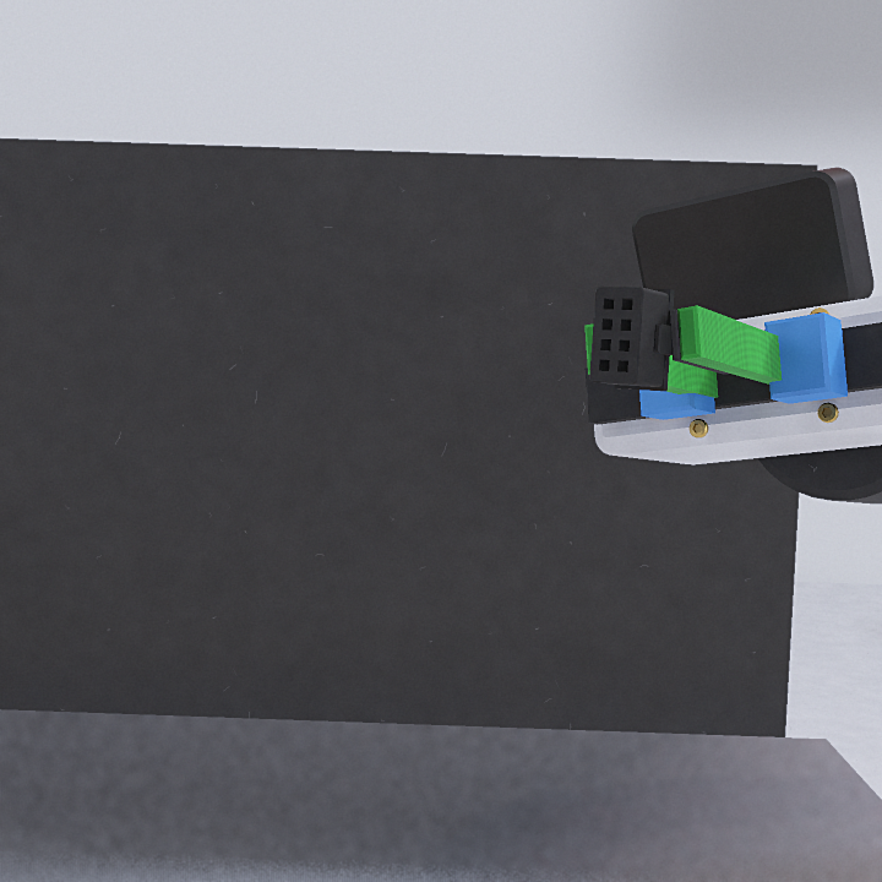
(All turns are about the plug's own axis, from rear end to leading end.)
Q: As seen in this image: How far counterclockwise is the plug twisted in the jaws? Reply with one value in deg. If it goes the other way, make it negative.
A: -11
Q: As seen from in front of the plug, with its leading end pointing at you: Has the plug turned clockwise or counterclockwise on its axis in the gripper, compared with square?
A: Clockwise
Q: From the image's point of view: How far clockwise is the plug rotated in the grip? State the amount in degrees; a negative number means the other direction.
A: 11
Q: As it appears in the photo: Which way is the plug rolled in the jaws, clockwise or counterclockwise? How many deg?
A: 11° clockwise
